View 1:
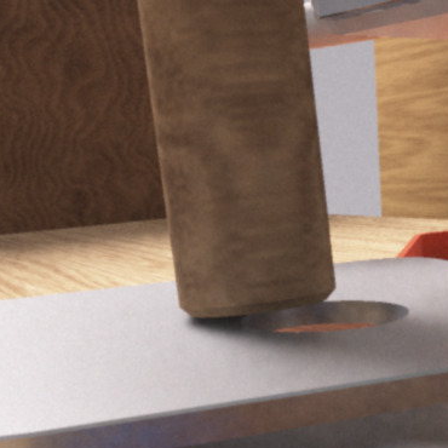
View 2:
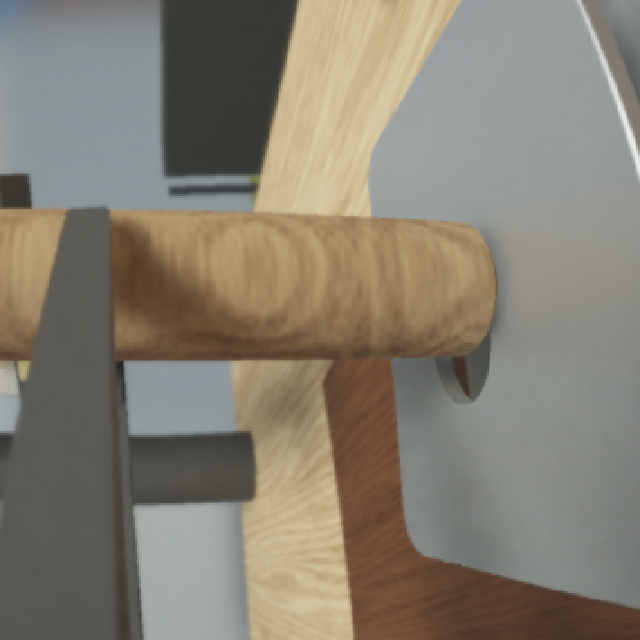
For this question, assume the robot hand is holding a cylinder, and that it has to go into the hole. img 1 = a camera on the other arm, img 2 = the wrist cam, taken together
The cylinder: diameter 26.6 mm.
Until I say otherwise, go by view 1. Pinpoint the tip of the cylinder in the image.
(258, 306)
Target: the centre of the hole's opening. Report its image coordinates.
(324, 314)
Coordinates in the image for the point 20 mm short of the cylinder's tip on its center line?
(244, 187)
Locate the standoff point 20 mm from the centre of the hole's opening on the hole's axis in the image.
(317, 190)
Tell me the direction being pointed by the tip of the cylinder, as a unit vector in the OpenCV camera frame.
[0.12, 0.98, 0.13]
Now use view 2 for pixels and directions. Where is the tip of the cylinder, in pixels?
(465, 289)
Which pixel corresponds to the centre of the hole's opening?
(459, 339)
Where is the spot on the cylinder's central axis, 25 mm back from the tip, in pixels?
(351, 287)
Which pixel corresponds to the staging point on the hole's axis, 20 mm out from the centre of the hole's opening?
(370, 345)
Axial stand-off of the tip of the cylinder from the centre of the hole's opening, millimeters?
1 mm
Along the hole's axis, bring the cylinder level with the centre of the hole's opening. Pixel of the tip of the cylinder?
(470, 288)
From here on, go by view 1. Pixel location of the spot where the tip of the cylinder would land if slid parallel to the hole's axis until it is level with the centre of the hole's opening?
(259, 314)
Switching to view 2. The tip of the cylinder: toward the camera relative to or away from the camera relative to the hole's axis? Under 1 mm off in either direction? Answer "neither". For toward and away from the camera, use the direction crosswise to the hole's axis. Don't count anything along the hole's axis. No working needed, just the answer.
Toward
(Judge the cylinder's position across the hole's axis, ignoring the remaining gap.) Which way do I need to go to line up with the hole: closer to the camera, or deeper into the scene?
Deeper into the scene.
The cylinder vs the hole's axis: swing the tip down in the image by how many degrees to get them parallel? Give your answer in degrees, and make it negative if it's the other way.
-2.5
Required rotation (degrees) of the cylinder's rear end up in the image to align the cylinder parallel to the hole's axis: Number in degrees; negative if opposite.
-2.5
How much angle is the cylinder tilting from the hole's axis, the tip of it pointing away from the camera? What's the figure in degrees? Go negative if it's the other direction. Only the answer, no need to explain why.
4.8
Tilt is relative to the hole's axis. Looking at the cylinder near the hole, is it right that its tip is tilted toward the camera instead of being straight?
No
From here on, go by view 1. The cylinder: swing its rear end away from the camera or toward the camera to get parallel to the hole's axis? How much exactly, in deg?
4.5° toward
